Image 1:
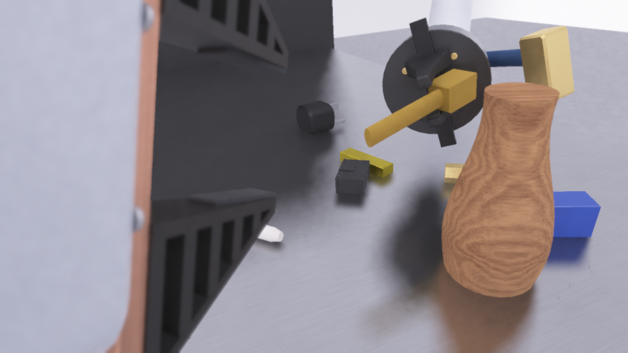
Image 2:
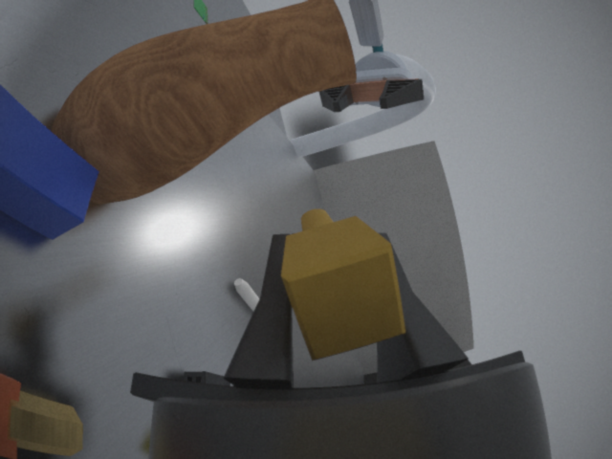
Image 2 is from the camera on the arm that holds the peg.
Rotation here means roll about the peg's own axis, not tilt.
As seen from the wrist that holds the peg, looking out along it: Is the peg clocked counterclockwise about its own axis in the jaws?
yes
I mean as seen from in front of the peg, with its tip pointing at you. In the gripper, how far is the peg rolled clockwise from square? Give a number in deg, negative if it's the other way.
16
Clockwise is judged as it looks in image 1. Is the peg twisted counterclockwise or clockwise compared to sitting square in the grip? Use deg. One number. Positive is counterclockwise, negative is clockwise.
-16
